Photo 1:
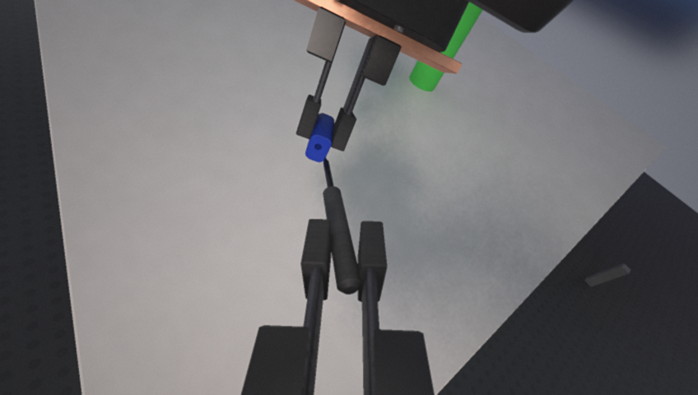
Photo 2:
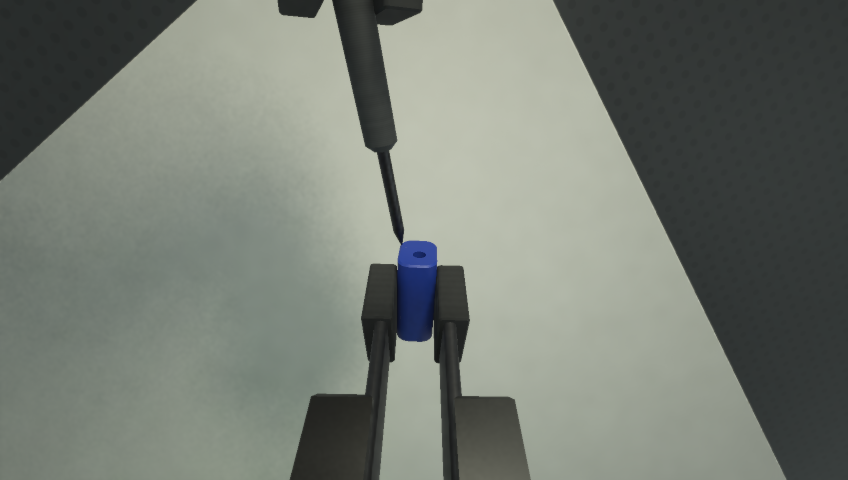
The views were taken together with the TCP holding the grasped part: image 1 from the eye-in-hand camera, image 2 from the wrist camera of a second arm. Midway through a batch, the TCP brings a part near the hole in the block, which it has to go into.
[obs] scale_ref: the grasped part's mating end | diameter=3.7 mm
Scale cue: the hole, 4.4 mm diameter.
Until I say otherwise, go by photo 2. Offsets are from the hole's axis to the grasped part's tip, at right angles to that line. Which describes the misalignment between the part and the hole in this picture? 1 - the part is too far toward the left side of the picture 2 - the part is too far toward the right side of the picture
1

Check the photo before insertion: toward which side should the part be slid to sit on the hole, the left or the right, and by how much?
The right, 6.1 mm

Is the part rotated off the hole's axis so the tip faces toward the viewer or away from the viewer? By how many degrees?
Away, 4.4 degrees

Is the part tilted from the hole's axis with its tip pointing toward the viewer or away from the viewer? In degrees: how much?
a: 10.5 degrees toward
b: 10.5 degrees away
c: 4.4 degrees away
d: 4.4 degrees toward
c

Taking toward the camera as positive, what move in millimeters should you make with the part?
4.9 mm

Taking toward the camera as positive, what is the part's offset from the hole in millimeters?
-4.9 mm
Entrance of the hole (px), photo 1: (318, 146)
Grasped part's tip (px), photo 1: (325, 157)
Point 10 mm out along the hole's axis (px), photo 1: (316, 155)
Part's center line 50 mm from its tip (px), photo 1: (335, 213)
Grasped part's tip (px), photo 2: (401, 244)
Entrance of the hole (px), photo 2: (419, 254)
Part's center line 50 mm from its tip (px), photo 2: (369, 84)
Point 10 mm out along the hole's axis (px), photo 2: (420, 227)
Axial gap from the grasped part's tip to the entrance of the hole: 1.1 mm
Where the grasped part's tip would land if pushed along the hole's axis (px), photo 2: (401, 247)
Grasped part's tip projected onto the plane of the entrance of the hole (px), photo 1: (325, 156)

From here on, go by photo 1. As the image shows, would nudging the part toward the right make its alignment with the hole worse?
Yes
